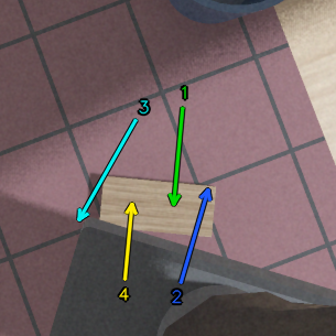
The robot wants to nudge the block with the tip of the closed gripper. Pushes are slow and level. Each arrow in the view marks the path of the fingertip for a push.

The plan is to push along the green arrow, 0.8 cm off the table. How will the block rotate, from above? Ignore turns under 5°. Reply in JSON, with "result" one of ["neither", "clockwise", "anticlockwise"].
{"result": "clockwise"}
